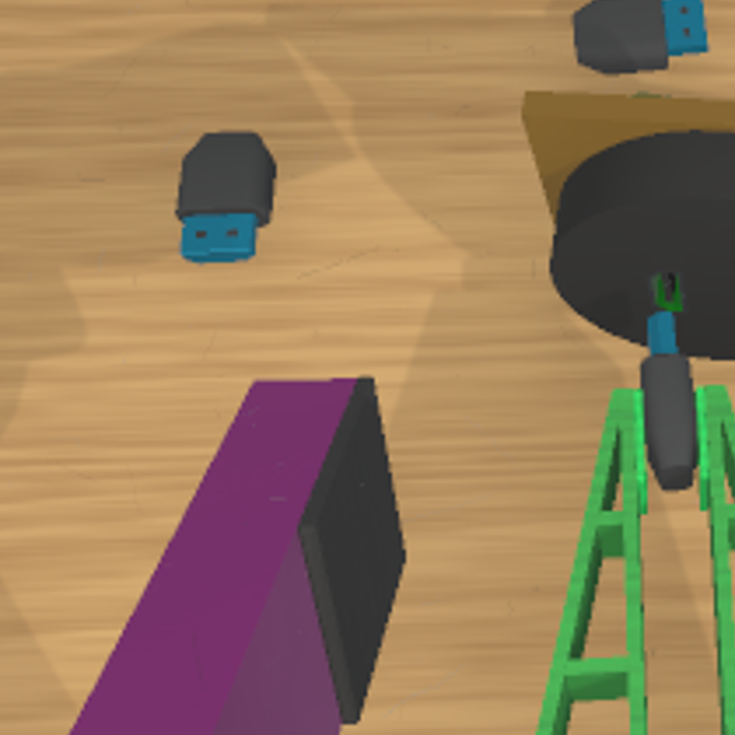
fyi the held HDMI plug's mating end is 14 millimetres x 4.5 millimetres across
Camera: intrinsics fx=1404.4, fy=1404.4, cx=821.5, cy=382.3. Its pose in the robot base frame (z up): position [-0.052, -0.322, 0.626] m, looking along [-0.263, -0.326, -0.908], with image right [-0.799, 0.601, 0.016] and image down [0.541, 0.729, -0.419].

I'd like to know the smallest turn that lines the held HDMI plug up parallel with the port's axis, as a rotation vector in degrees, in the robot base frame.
[0, 0, -11]

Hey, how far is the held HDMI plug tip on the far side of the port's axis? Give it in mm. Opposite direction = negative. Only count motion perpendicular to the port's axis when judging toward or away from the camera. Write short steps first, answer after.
Tip at [659, 329], port at [666, 292]
Gap along the axis ≈ 8.0 mm
Pushed straight in, it lands at [664, 290]
Its miss has a component of 1.6 px closer to the camera
Scale that way ≈ 2.58 px/mm
Offset = 1.6 / 2.58 = 0.6 mm
Answer: -0.6

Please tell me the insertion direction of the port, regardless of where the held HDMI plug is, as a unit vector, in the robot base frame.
[-0.64, -0.77, 0.00]

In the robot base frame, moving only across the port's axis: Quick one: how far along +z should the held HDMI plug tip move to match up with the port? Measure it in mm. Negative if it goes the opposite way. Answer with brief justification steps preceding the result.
Move right ≈ 0.5 mm, along [-0.76, 0.63, -0.13]
Move farther from the camera ≈ 0.6 mm, along [0.10, -0.09, -0.99]
z: 0.5 × -0.13 + 0.6 × -0.99 = -0.7 mm
Answer: -0.7

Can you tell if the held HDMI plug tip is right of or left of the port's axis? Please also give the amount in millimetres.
0.5 mm left

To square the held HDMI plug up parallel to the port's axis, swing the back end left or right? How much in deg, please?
11° left

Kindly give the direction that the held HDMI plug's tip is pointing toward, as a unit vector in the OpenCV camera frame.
[-0.15, -0.90, 0.41]

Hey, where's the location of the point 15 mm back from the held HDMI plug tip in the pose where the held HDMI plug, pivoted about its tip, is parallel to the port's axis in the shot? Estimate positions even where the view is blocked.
[651, 406]

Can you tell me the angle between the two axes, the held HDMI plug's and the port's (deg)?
11
